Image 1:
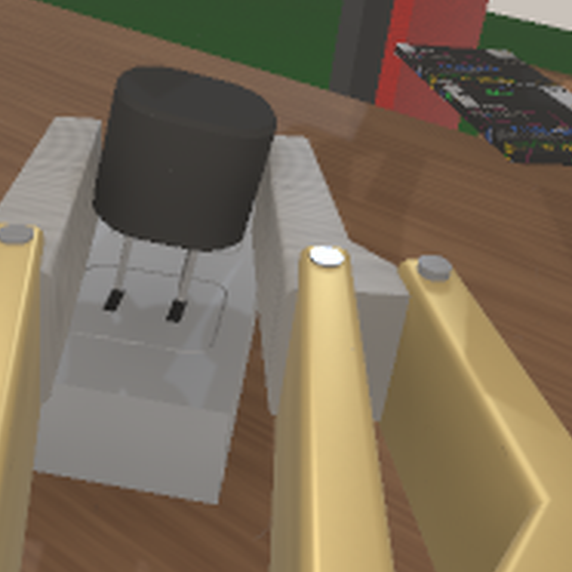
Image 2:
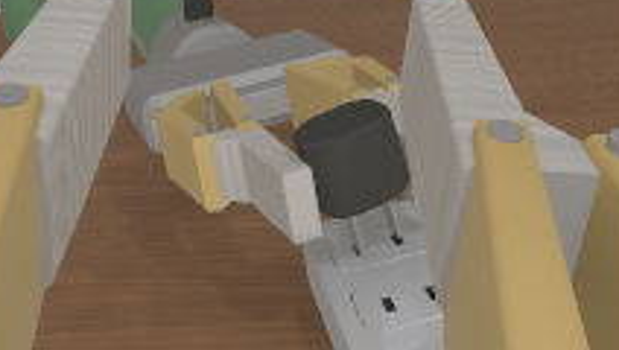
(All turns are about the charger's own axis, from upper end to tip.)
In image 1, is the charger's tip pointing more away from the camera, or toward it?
away
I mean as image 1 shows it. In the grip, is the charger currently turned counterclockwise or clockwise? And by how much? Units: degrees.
0°
